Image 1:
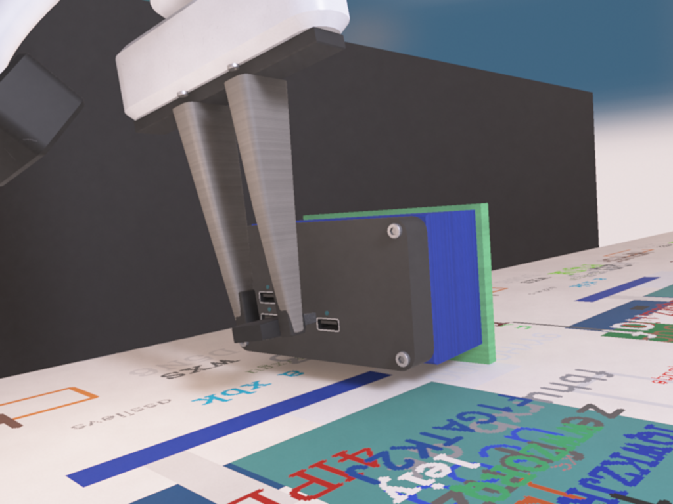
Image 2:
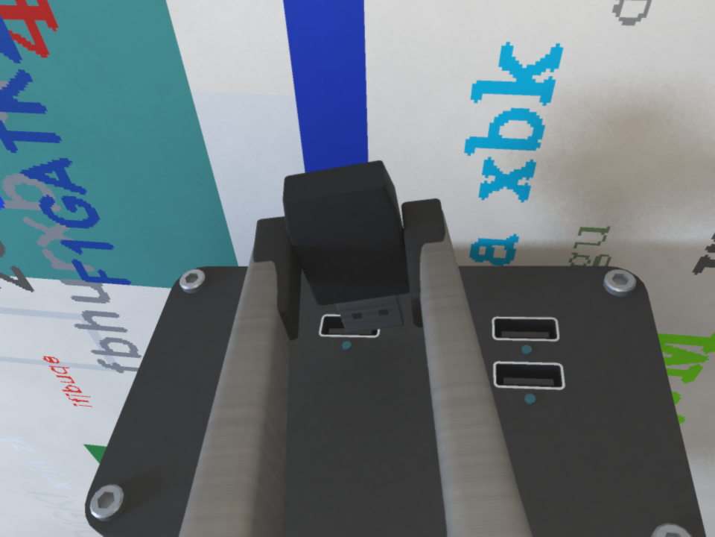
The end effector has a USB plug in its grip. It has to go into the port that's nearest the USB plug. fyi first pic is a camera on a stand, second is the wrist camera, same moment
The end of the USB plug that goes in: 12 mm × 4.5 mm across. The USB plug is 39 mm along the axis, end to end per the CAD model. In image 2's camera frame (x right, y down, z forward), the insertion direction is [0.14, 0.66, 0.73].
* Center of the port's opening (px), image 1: [327, 324]
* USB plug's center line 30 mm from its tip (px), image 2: [344, 220]
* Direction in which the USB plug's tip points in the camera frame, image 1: [0.59, -0.08, 0.80]
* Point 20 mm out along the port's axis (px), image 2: [335, 266]

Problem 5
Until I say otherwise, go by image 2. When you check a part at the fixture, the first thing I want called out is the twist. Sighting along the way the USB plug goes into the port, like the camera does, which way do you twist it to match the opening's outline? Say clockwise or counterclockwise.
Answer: clockwise

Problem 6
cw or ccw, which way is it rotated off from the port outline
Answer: ccw
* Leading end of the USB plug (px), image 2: [374, 321]

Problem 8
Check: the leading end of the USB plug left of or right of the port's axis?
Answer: Right
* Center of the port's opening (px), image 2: [350, 325]
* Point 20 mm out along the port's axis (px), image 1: [298, 333]
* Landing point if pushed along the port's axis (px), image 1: [316, 315]
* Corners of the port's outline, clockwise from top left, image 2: [324, 316], [379, 316], [377, 335], [320, 334]
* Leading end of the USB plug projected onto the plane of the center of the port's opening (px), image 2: [378, 340]
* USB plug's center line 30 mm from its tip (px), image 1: [261, 330]
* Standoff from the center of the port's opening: 6.8 mm

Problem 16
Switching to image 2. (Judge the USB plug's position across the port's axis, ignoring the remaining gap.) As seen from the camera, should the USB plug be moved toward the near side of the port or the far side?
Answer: far
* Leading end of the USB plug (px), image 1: [306, 318]

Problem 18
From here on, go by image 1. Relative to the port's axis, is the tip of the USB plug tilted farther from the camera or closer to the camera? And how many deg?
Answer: Farther, 3 deg

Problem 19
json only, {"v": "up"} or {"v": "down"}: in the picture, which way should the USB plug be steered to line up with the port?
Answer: {"v": "down"}
